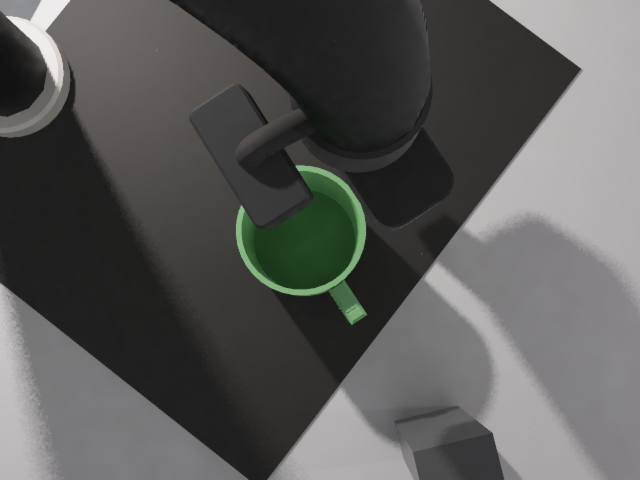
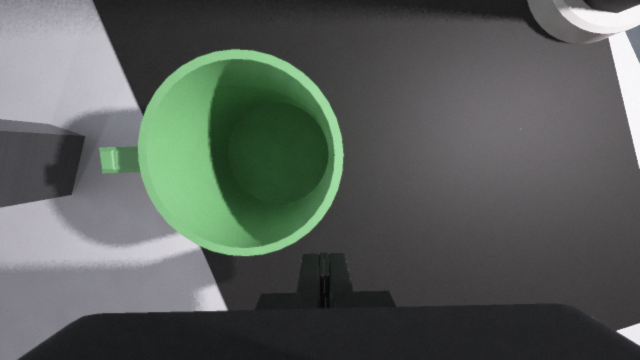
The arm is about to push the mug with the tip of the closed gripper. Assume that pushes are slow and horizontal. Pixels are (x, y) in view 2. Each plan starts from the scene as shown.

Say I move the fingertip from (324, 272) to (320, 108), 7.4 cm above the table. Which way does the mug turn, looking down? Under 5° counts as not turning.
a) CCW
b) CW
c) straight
a

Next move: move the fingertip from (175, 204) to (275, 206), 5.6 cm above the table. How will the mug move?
It slides, and turns counterclockwise by about 40° (seen from above).

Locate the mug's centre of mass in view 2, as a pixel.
(258, 155)

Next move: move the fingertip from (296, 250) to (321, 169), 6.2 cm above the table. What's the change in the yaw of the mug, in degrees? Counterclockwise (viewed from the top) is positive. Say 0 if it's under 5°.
36
